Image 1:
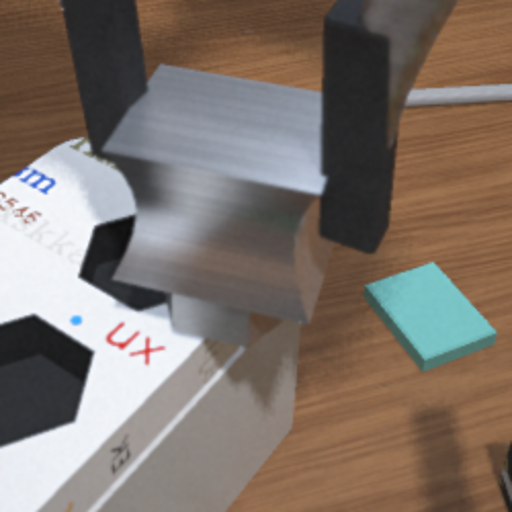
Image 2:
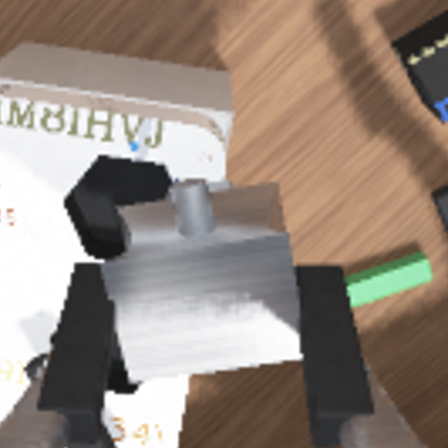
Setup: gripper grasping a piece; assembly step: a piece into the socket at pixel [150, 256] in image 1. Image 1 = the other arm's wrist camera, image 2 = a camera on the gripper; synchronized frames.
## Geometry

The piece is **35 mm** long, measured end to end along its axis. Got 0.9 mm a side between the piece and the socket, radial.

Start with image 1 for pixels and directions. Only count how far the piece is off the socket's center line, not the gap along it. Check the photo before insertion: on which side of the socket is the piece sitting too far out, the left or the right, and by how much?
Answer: The right, 13.4 mm
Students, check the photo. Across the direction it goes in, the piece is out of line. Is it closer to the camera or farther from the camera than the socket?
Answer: Closer
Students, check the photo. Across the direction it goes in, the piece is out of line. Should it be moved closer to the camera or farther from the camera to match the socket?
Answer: Farther
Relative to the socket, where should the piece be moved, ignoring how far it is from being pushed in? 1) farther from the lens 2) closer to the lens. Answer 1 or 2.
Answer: 1
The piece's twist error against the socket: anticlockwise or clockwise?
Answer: The twist error is anticlockwise.
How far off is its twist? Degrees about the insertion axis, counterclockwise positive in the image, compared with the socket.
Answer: +19
